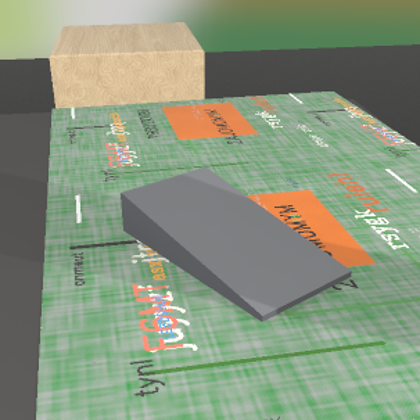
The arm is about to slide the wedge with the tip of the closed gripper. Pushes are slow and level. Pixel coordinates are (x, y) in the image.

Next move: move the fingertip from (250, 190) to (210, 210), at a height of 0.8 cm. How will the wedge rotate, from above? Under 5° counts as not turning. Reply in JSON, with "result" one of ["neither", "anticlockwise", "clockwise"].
{"result": "anticlockwise"}
